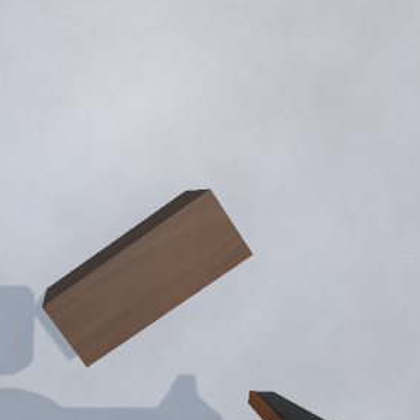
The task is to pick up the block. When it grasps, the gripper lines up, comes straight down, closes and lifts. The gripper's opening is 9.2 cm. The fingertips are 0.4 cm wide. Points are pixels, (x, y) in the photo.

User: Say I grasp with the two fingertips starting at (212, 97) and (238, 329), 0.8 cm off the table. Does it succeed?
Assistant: No.
